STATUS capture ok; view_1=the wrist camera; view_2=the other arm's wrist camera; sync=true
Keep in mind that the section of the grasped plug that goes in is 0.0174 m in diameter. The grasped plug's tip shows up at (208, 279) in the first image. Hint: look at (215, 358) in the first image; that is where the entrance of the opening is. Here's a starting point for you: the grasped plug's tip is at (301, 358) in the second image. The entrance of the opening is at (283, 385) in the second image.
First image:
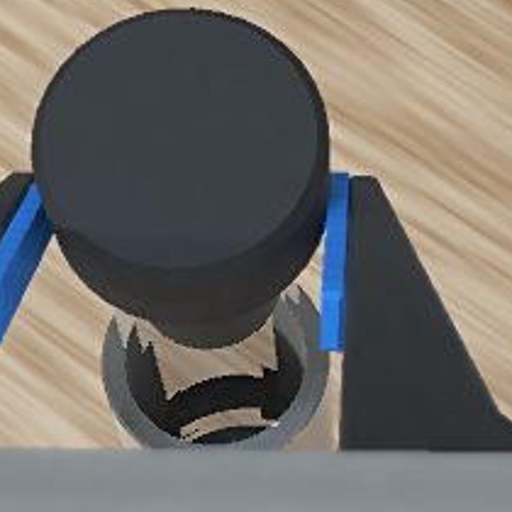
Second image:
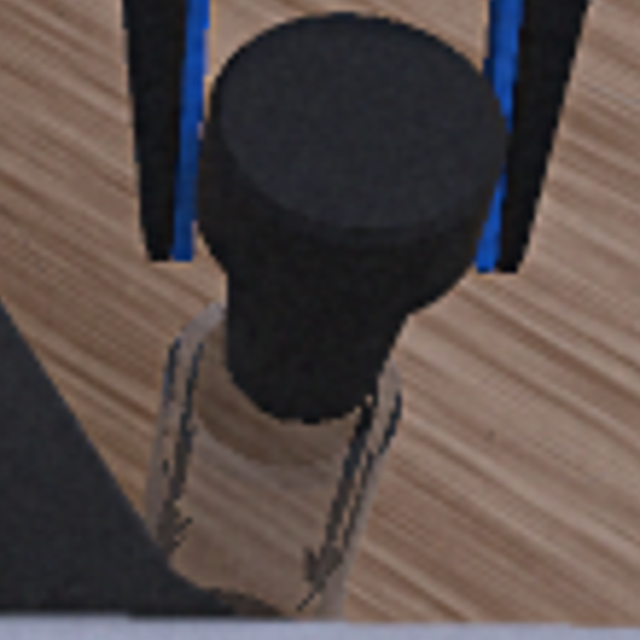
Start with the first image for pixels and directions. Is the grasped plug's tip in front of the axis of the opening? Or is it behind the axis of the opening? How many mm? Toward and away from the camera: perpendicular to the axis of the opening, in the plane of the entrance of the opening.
Behind, 4.0 mm
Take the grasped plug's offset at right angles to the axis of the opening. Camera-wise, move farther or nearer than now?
Nearer
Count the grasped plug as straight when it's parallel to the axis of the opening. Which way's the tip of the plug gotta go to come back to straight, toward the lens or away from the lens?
Toward
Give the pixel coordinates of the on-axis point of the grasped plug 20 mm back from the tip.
(193, 204)
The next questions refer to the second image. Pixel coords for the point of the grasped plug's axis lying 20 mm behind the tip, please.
(332, 228)
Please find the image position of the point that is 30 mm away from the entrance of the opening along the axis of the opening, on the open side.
(326, 205)
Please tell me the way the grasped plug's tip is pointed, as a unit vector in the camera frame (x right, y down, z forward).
[0.00, 0.56, 0.83]
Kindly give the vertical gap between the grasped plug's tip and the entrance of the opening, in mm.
11.4 mm
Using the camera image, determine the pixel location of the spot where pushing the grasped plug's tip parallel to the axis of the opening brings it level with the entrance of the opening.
(286, 421)
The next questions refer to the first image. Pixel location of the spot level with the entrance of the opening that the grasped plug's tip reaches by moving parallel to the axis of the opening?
(215, 319)
